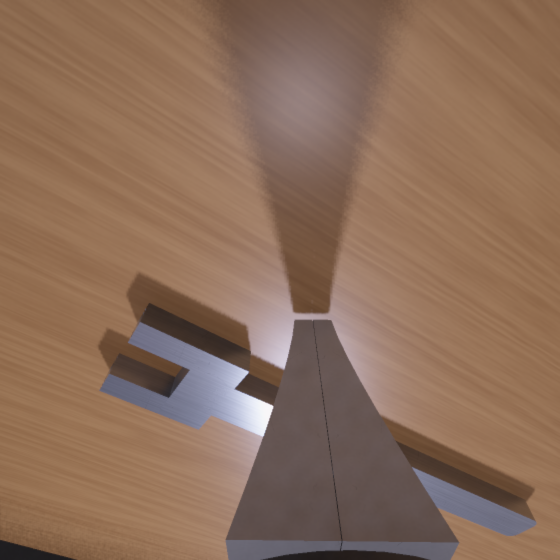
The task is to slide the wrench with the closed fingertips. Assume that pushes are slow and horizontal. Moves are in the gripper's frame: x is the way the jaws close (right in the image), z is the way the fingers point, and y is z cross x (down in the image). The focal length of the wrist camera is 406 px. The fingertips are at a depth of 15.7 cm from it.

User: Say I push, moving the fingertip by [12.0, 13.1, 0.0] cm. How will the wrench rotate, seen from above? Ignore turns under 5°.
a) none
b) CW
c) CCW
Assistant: a

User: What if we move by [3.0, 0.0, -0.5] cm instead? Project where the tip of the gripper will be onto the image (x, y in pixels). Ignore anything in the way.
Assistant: [394, 335]
